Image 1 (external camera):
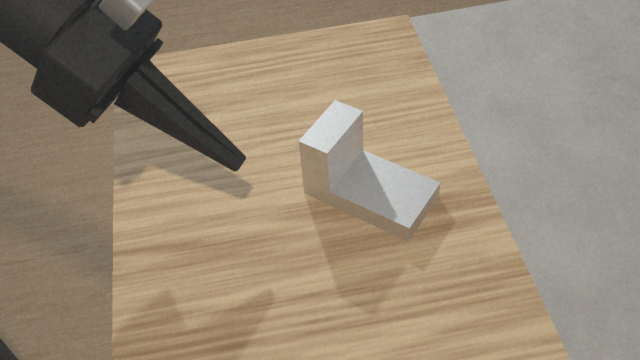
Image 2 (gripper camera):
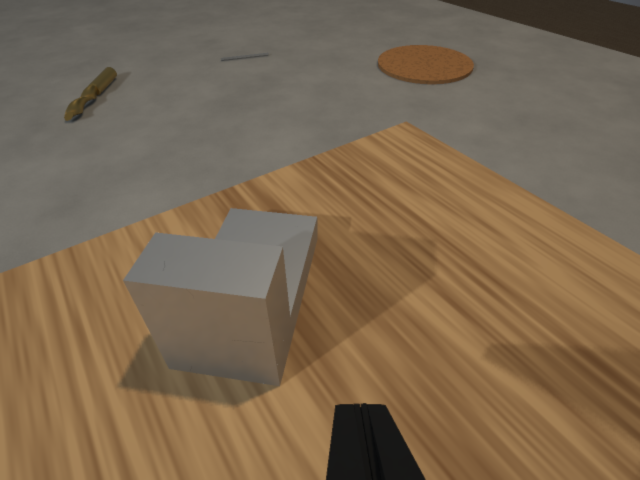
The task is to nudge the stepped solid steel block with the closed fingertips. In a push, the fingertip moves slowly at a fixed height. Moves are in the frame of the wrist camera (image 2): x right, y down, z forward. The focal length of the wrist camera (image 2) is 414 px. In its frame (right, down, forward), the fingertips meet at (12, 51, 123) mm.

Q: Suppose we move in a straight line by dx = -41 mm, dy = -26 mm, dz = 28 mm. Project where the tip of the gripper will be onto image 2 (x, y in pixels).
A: (240, 307)

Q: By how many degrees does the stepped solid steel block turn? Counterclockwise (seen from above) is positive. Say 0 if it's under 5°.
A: 0
